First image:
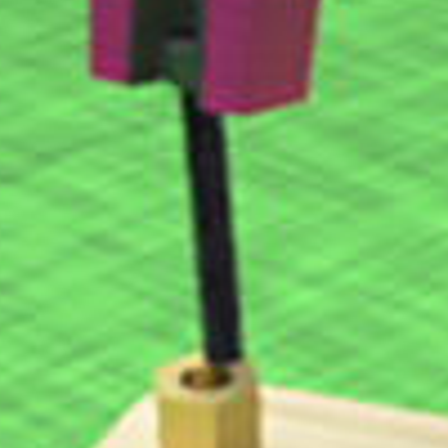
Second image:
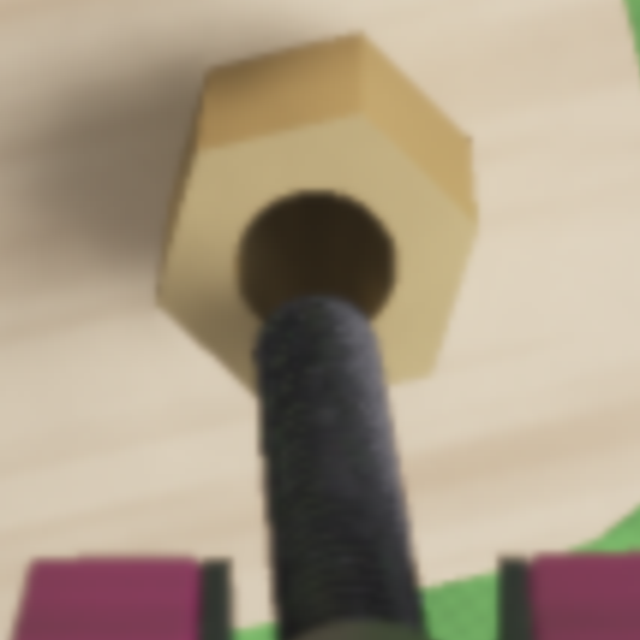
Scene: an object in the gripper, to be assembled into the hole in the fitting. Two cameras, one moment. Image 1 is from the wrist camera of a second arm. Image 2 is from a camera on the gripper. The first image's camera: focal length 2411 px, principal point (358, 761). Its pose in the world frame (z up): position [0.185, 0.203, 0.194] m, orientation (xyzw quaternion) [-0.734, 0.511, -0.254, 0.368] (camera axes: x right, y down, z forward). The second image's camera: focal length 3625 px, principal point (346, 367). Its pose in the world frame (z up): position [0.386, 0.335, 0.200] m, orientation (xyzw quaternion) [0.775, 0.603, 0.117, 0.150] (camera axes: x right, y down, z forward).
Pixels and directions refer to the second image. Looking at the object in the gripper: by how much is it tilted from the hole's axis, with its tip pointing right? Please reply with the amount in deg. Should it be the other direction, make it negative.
-3
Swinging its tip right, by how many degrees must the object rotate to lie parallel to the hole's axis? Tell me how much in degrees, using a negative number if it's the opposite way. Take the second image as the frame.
3
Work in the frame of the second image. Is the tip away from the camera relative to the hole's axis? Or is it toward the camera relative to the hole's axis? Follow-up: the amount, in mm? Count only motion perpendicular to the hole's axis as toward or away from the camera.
3.8 mm away
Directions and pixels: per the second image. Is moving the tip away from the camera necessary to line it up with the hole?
No
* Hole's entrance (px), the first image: (206, 378)
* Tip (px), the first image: (224, 358)
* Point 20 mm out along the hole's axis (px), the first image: (200, 235)
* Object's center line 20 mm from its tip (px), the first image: (211, 214)
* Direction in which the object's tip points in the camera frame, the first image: [0.05, 0.82, 0.58]
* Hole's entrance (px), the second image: (316, 266)
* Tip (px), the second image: (316, 352)
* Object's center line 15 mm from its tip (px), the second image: (332, 484)
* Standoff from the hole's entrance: 1.2 mm
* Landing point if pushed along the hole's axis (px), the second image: (316, 343)
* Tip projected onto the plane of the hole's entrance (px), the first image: (224, 367)
